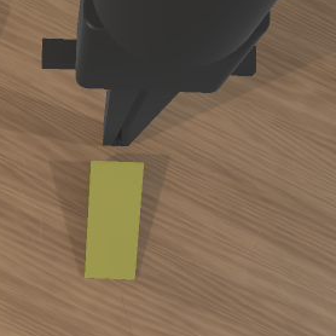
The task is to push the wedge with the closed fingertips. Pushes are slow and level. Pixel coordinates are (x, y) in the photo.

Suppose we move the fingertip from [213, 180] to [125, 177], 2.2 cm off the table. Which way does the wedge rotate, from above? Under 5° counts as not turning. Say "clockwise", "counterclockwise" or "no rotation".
counterclockwise
